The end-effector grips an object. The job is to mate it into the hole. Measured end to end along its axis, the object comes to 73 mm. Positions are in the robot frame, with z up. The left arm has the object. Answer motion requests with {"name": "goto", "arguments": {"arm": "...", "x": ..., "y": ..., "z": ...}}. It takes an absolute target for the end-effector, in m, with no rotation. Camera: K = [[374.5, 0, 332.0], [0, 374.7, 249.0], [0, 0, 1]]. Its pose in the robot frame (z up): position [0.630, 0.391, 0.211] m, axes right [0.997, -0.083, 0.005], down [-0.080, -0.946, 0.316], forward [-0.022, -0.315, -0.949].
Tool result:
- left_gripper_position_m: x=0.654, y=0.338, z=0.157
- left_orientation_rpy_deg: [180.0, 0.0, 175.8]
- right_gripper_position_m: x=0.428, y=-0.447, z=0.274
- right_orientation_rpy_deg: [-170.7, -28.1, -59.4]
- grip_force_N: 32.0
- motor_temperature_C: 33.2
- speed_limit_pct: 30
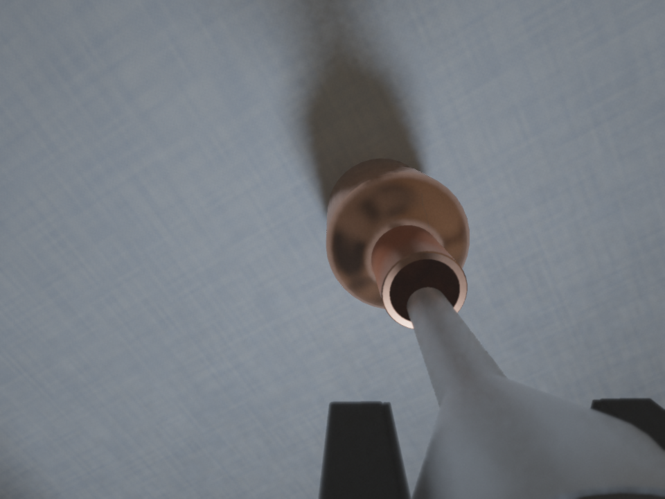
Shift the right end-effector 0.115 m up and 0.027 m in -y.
{"name": "goto", "arguments": {"arm": "right", "x": 0.428, "y": -0.474, "z": 0.389}}
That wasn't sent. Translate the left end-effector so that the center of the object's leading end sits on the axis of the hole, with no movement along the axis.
{"name": "goto", "arguments": {"arm": "left", "x": 0.654, "y": 0.341, "z": 0.157}}
